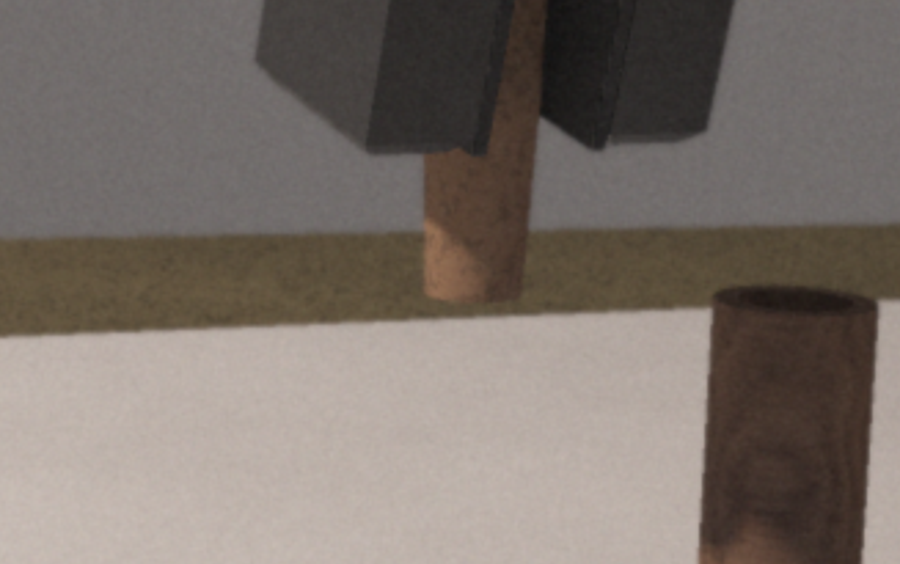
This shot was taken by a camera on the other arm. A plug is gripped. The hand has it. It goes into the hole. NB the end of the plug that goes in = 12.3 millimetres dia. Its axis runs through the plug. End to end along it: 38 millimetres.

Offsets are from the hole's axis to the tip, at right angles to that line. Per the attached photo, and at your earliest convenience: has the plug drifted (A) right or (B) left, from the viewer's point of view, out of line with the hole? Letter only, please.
B
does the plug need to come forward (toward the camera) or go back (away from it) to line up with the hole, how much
back, 17.7 mm
